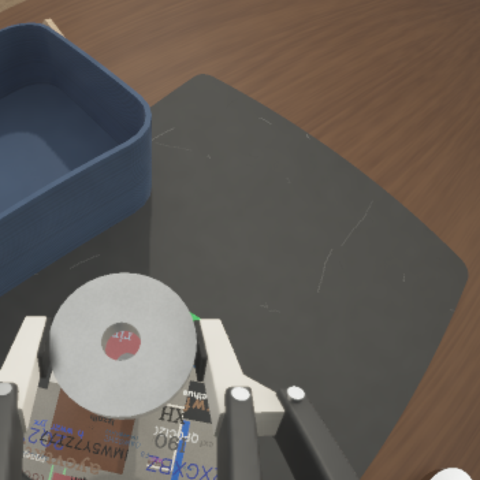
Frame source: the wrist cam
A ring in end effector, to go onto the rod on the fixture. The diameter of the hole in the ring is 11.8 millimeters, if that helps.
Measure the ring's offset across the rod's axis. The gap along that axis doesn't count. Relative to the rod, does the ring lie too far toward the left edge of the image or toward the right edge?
It lies too far toward the left edge.
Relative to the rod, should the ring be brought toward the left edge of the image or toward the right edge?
It should be brought toward the right edge.
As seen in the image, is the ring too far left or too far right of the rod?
Too far left
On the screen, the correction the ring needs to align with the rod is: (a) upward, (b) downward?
(b) downward
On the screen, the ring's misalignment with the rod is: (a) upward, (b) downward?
(a) upward
